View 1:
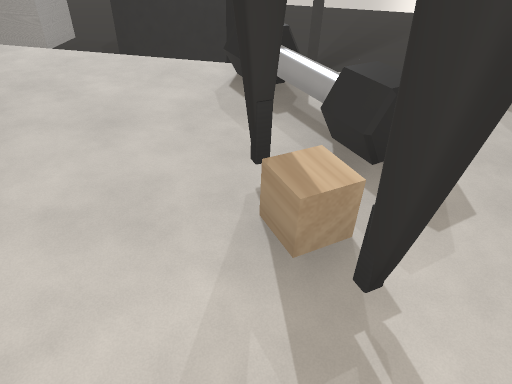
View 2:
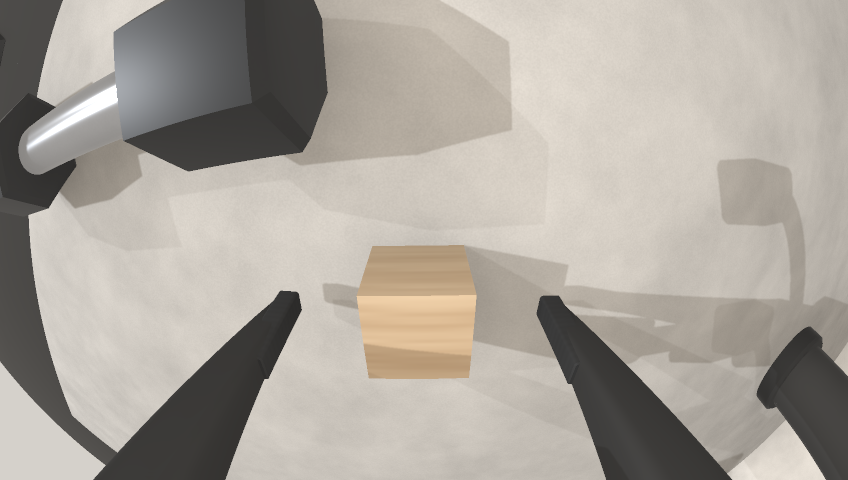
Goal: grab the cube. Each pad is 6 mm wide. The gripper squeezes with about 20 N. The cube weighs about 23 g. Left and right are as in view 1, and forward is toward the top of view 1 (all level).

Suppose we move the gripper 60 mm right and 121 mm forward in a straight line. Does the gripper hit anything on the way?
Yes
